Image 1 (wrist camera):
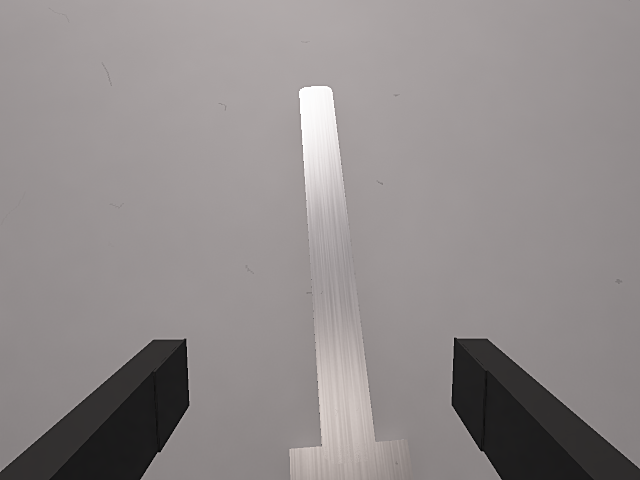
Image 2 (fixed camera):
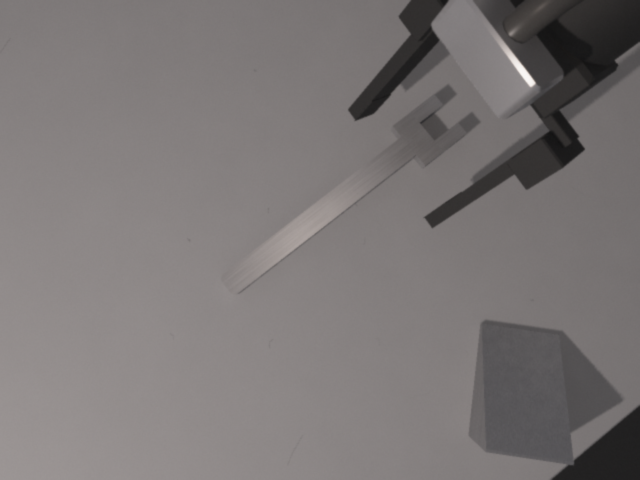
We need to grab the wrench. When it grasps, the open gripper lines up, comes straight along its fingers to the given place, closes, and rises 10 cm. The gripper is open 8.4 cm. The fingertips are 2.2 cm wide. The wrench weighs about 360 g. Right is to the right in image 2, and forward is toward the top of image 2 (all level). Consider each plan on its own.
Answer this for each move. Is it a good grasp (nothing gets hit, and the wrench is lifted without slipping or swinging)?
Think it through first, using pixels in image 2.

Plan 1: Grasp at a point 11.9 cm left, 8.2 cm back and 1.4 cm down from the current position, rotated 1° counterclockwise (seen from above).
Open fingertips: [201, 233] and [266, 326]
Their height above the table: 1.4 cm
Way in: clear.
The fingers overlap it by 0.4 cm from their tips.
Width at the pads: 1.7 cm
Once gripped, the pads press on it head-on.
Weight: about 360 g
Center of mass: [350, 192]
That's more twist than the pads can resist.
Answer: No.

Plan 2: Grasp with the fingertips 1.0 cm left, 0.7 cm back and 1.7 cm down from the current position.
Open fingertips: [349, 134] and [413, 224]
Their height above the table: 1.1 cm
Way in: clear.
The fingers overlap it by 0.7 cm from their tips.
Width at the pads: 1.8 cm
Once gripped, the pads press on it head-on.
Weight: about 360 g
Center of mass: [350, 192]
The pads can hold that.
Answer: Yes.
